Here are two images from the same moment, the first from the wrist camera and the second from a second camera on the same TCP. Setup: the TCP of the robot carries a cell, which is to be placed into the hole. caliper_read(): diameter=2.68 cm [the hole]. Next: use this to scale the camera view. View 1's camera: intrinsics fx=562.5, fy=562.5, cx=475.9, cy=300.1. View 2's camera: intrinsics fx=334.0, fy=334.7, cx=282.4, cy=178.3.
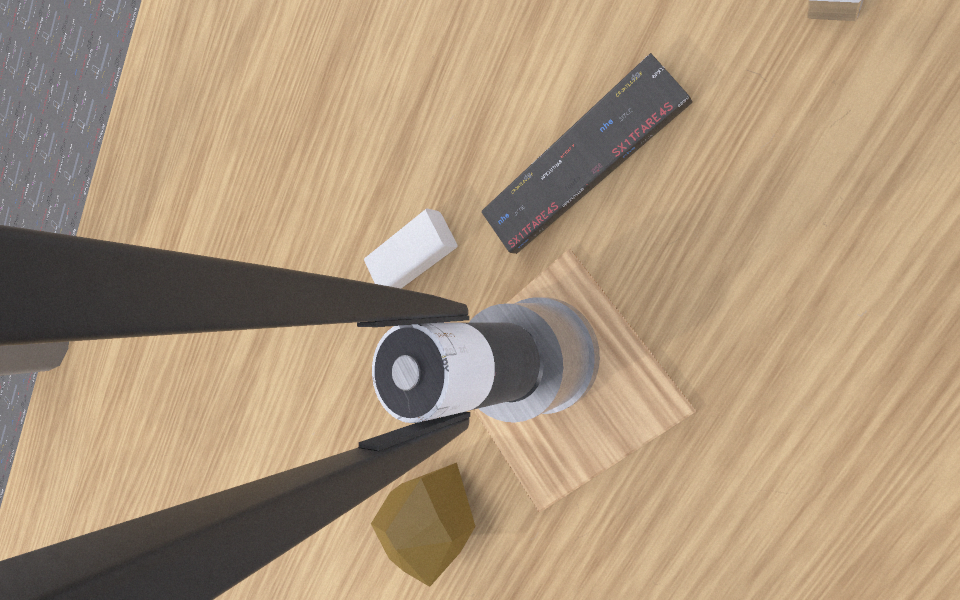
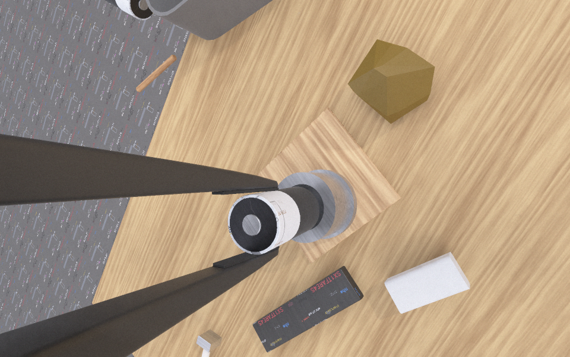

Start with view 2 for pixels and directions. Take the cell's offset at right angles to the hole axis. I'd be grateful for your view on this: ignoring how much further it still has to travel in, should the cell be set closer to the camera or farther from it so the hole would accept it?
closer
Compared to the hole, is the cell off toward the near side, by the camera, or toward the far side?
Toward the far side, 1.2 mm.
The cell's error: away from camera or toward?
Away from the camera.
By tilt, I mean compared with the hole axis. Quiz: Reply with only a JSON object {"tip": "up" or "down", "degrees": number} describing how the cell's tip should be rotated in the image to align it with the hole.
{"tip": "down", "degrees": 3}
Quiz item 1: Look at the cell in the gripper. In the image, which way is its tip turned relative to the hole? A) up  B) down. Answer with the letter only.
A
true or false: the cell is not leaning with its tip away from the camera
false
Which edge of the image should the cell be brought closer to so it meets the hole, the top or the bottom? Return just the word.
top
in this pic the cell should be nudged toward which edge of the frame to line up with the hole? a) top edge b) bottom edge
a
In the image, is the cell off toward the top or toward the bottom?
Bottom
